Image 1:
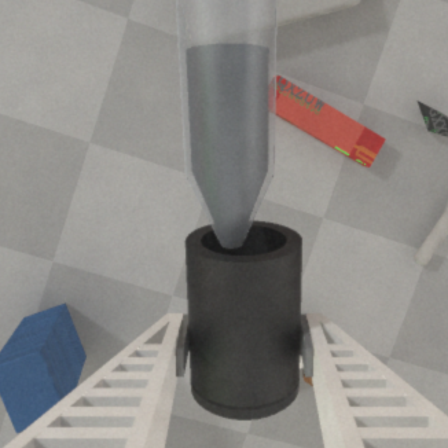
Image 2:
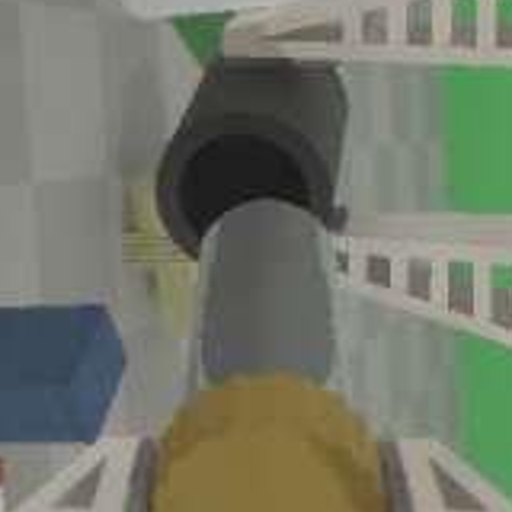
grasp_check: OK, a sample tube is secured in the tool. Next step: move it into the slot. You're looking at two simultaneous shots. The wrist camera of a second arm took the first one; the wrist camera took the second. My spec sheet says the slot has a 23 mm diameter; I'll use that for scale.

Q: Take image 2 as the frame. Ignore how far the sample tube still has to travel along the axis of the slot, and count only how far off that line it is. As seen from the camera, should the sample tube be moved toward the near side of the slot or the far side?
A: near

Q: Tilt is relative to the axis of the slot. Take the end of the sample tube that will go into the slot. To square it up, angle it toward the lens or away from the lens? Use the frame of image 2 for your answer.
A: Toward the lens

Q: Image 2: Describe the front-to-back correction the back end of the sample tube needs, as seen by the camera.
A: Leaning away from the camera

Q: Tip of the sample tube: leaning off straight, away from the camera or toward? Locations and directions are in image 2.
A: Away

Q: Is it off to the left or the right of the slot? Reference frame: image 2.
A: right

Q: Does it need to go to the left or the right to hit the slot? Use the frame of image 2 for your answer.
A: left

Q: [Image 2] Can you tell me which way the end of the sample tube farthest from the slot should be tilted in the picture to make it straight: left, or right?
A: Left

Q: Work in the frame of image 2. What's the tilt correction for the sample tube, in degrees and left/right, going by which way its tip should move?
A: 6° right
